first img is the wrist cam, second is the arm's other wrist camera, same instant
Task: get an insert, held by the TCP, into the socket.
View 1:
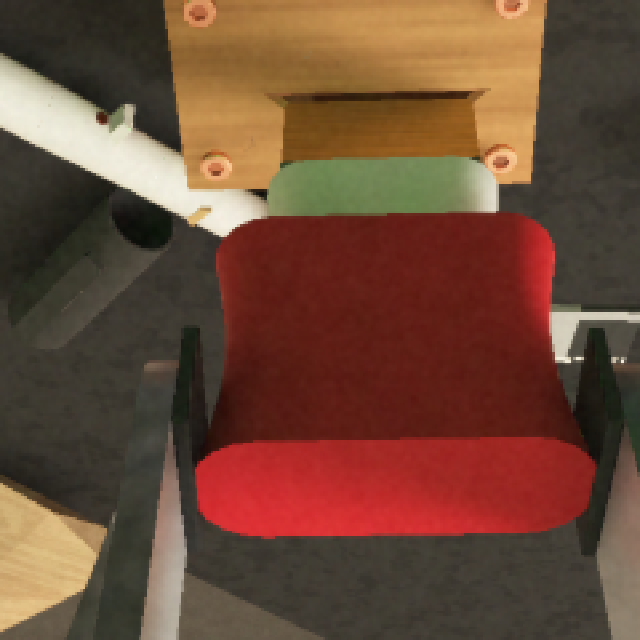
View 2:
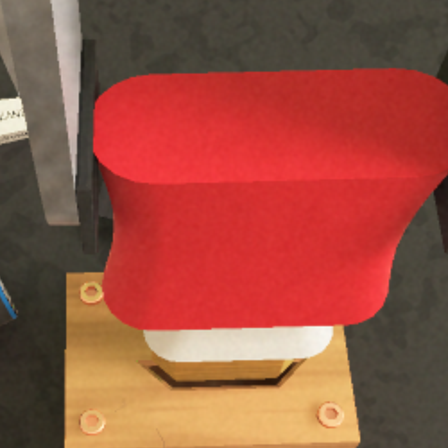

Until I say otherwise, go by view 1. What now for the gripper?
It's lined up and straight, so push it straight in.
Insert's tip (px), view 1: (378, 111)
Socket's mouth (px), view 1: (377, 109)
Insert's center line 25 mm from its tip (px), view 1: (382, 202)
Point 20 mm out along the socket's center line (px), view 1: (380, 180)
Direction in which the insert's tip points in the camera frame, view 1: [0.01, -0.66, 0.75]
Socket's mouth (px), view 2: (224, 373)
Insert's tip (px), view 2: (225, 370)
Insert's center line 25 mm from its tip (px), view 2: (236, 318)
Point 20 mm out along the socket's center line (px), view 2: (232, 333)
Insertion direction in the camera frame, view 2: [0.00, 0.46, 0.89]
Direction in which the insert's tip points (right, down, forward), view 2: [0.00, 0.46, 0.89]
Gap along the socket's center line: 1 mm
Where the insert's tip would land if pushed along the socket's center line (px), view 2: (224, 372)
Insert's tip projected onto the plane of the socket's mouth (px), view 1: (378, 108)
